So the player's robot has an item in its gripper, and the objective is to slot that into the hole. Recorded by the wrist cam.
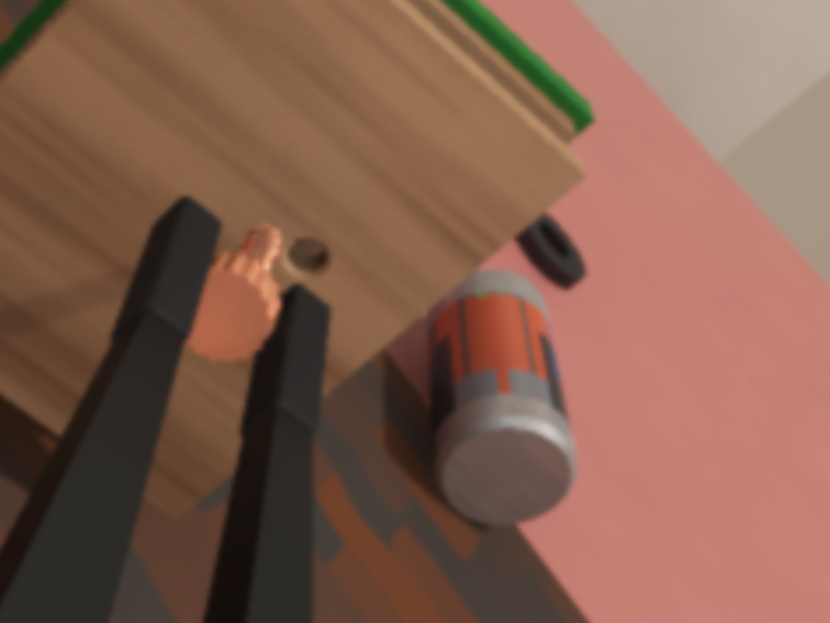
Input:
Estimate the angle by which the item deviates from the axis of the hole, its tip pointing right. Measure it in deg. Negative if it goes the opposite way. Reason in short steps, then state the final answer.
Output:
Tip at (264, 241)
20 mm back along its center line: (230, 301)
If it were straight, that would be at (247, 320)
The difference has a component of 20.3 px left
At about 6.98 px/mm, that's 20.3 / 6.98 = 2.9 mm
Its tail end leans asin(2.9 / 20) = 8° that way, so its tip points right
Answer: 8
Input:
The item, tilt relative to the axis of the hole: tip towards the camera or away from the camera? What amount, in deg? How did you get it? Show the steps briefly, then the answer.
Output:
Tip at (264, 241)
20 mm back along its center line: (230, 301)
If it were straight, that would be at (247, 320)
The difference has a component of 14.8 px towards the camera
At about 5.75 px/mm, that's 14.8 / 5.75 = 2.6 mm
Its tail end leans asin(2.6 / 20) = 7° that way, so its tip points away from the camera
Answer: away, 7°
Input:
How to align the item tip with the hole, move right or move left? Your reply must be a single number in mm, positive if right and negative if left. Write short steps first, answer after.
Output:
Tip at (264, 241), hole at (306, 258)
Gap along the axis ≈ 1.8 mm
Pushed straight in, it lands at (265, 235)
Its miss has a component of 44.1 px left
Scale that way ≈ 6.19 px/mm
Offset = 44.1 / 6.19 = 7.1 mm
Answer: 7.1
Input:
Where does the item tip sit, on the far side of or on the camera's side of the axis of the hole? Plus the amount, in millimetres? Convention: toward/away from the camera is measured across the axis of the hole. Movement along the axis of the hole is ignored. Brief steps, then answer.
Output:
Tip at (264, 241), hole at (306, 258)
Gap along the axis ≈ 1.8 mm
Pushed straight in, it lands at (265, 235)
Its miss has a component of 15.4 px towards the camera
Scale that way ≈ 5.23 px/mm
Offset = 15.4 / 5.23 = 2.9 mm
Answer: camera's side, 2.9 mm
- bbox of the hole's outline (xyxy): [286, 241, 325, 274]
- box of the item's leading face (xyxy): [246, 225, 281, 258]
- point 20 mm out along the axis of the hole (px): (294, 337)
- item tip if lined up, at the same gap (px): (305, 264)
